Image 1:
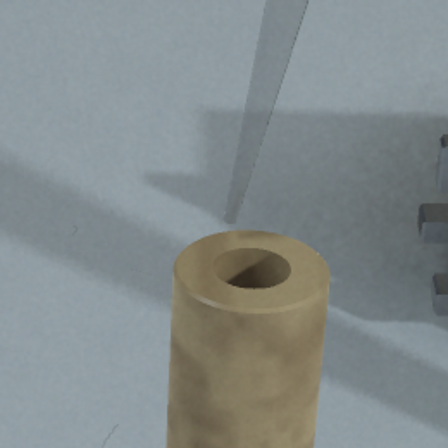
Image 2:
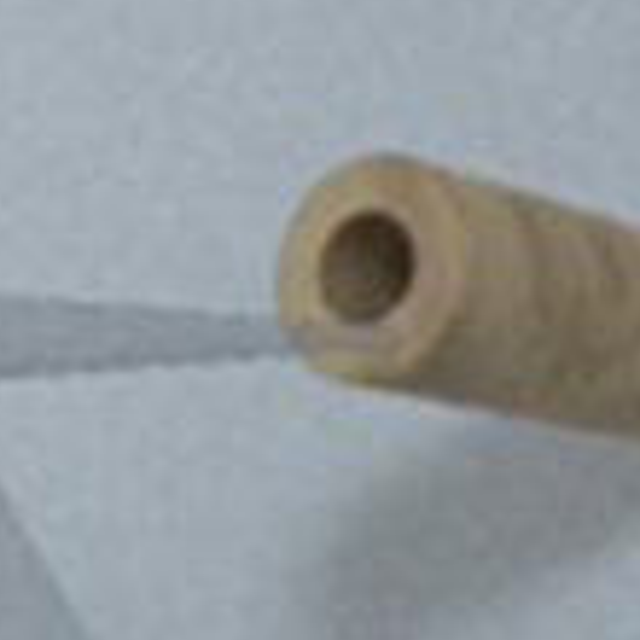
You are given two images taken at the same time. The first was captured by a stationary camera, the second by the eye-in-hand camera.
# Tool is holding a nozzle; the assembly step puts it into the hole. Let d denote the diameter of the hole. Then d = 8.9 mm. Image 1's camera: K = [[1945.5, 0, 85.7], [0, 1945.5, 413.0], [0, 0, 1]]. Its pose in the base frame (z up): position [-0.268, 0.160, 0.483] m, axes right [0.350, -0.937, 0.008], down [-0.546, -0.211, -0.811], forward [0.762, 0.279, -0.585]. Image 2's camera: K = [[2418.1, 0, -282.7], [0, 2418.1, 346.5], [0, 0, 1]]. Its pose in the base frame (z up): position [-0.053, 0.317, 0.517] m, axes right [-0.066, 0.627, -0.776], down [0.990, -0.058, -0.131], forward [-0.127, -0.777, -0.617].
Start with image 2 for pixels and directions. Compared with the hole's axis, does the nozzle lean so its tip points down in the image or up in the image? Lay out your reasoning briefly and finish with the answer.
Tip at (398, 338)
30 mm back along its center line: (71, 337)
If it were straight, that would be at (119, 276)
The difference has a component of 71.6 px down in the image
At about 15.28 px/mm, that's 71.6 / 15.28 = 4.7 mm
Its rear end leans asin(4.7 / 30) = 9° that way, so its tip points up in the image
Final answer: Up
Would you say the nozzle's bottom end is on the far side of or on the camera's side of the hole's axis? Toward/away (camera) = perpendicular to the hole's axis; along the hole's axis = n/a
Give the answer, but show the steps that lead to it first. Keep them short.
Image 2: tip at (398, 338), hole at (365, 268)
Image 1: tip at (229, 221), hole at (251, 268)
Let g be the gap along the axis, d the offset away from image 2's camera, and s the offset downward in image 2
s ≈ 4.4 mm
In image 2 it looks -3.5 mm out along the axis: 0.61 g + 0.79 d - 0.02 s = -3.5
In image 1 it looks 5.2 mm out along the axis: 0.85 g - 0.26 d + 0.45 s = 5.2
Solving: g = 2.0 mm, d = -5.9 mm
Final answer: Camera's side
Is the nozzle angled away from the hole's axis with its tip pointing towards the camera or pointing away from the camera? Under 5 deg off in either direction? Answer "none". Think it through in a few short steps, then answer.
If it were straight, the nozzle would be seen about 37° from end-on
It's seen about 44° from end-on
Its rear end leans 44 - 37 = 7° away from the camera, so its tip points towards the camera
Final answer: Towards
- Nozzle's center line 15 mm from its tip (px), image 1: (260, 101)
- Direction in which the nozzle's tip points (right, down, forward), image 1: [-0.19, 0.83, 0.52]
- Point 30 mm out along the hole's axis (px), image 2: (92, 200)
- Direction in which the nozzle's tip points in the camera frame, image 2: [0.86, 0.00, 0.50]
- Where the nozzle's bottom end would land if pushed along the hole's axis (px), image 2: (414, 341)
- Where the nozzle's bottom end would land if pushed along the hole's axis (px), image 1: (228, 236)
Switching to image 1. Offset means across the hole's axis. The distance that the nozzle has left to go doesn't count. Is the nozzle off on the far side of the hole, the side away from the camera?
Yes
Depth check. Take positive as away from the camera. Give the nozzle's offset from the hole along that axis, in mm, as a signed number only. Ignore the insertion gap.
+6.8
